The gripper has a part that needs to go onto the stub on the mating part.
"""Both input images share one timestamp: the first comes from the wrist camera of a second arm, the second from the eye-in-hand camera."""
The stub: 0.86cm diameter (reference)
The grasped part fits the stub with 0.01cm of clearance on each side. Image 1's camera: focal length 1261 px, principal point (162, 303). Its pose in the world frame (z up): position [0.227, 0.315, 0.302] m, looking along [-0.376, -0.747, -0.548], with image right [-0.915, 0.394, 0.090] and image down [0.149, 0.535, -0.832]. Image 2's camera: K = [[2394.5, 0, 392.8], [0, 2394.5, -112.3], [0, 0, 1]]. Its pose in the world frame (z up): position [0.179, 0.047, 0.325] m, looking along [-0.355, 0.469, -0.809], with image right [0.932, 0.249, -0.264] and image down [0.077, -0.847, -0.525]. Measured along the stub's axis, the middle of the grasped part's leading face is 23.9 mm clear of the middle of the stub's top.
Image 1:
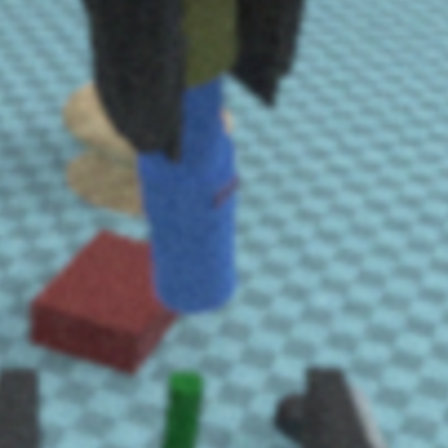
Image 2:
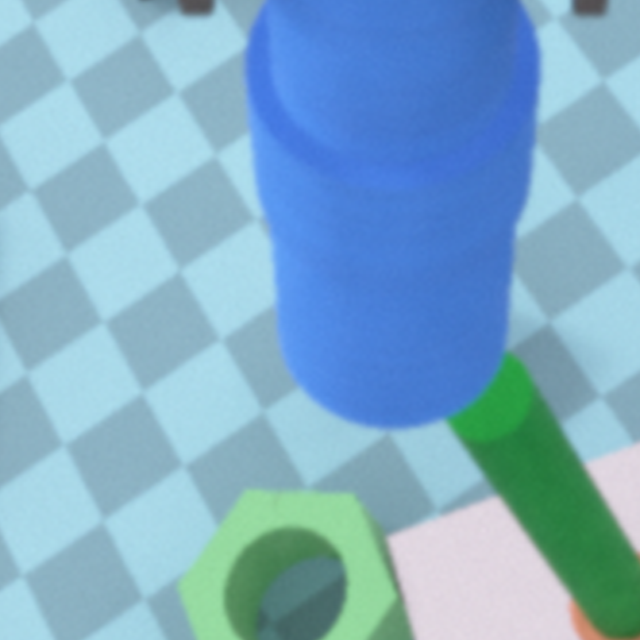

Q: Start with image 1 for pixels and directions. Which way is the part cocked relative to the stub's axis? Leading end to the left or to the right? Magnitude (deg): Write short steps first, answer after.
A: Leading end at (195, 285)
30 mm back along its center line: (188, 183)
If it were straight, that would be at (210, 164)
The difference has a component of 19.8 px to the left
At about 4.83 px/mm, that's 19.8 / 4.83 = 4.1 mm
Its back end leans asin(4.1 / 30) = 8° that way, so its leading end points to the right
So: 8° right
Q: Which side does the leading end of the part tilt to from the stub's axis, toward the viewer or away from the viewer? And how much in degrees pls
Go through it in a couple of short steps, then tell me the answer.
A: If it were straight, the part would be seen about 58° from end-on
It's seen about 44° from end-on
Its back end leans 58 - 44 = 14° toward the viewer, so its leading end points away from the viewer
So: 14° away
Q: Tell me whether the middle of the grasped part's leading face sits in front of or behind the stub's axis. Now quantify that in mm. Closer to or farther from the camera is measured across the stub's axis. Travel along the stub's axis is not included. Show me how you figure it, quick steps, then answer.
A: Image 1: leading end at (195, 285), stub at (186, 380)
Image 2: leading end at (393, 324), stub at (485, 393)
Let g be the gap along the axis, d the offset away from image 1's camera, and s the offset to the right in image 1
s ≈ -0.7 mm
In image 1 it looks 21.2 mm out along the axis: 0.8 g + 0.6 d = 21.2
In image 2 it looks -3.1 mm across the axis (right is positive): -0.96 d - 0.28 s = -3.1
Solving: g = 23.9 mm, d = 3.4 mm
So: 3.4 mm behind
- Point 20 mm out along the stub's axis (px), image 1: (195, 308)
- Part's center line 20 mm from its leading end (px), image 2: (393, 197)
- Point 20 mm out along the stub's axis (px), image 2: (427, 306)
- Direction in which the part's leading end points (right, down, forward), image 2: [0.00, 0.61, 0.79]
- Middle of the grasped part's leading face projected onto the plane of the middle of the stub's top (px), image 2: (465, 428)
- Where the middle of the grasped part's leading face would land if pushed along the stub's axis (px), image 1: (184, 371)
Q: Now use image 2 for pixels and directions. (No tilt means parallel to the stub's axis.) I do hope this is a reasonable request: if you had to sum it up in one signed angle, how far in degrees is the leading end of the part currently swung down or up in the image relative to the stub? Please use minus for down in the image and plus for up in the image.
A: -5°
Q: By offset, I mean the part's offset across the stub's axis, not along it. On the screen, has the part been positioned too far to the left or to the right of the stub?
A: It has been positioned too far to the left.
